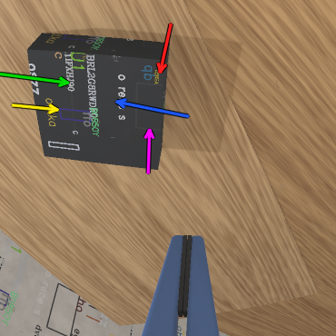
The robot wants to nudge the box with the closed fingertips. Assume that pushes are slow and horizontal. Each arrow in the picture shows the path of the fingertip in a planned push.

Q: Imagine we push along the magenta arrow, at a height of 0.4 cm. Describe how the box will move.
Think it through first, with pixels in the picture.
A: The push goes from (148, 172) to (149, 130).
In the picture, it goes mostly up.
The center of mass is at (100, 103). Projected to the push's height, it's at (103, 96).
The push's line passes right of the center of mass.
Pushing up, right of the center of mass, turns it counterclockwise.
Answer: It slides, and turns counterclockwise by about 15° (seen from above).
